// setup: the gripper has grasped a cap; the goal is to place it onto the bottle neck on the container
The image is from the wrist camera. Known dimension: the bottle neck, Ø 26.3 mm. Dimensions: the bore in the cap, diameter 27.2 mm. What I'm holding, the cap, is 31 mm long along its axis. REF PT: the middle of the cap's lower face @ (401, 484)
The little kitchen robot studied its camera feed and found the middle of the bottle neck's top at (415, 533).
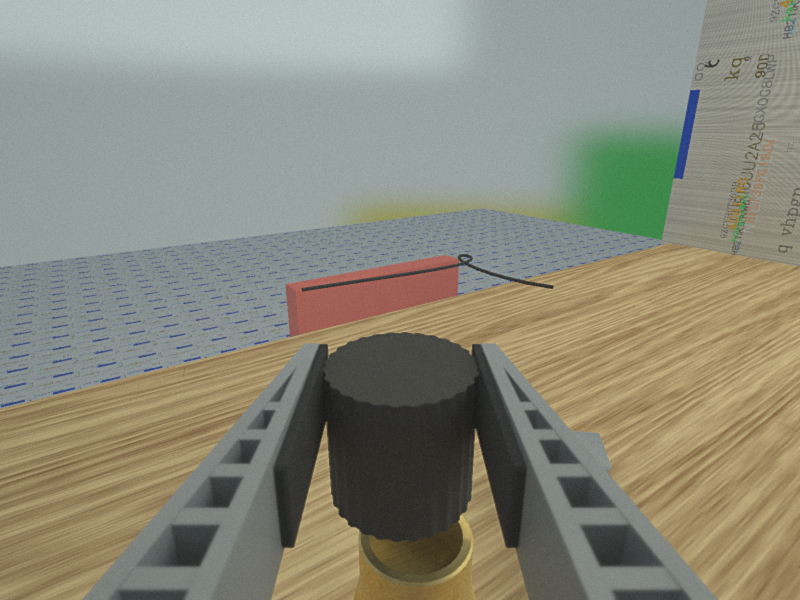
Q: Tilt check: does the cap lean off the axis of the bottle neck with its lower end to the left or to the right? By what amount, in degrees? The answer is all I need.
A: 0°
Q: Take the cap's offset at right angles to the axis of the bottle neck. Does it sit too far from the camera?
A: Yes.
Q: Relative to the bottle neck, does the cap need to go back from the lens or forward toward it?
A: Forward toward the lens, 3.5 mm.
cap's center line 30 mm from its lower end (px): (400, 368)
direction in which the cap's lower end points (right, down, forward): [0.00, 0.94, 0.35]
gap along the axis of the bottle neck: 10.6 mm
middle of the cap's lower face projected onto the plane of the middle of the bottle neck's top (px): (401, 521)
